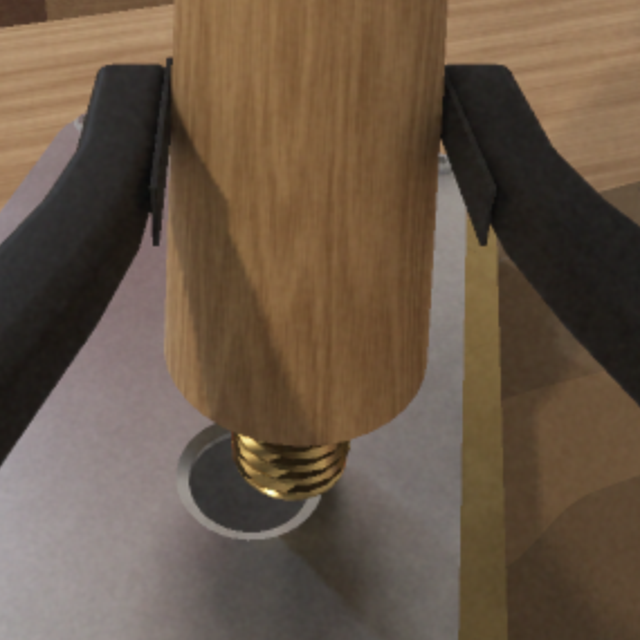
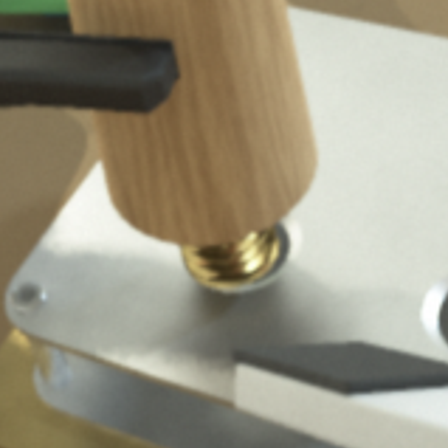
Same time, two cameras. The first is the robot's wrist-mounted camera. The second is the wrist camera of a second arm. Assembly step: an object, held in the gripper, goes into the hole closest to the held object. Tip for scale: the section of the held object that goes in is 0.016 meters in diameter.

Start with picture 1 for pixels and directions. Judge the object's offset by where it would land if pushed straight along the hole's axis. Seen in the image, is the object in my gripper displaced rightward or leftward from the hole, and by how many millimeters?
Rightward, 5.4 mm

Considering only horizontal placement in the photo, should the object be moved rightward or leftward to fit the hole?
It should be moved leftward.

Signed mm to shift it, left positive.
5.4 mm
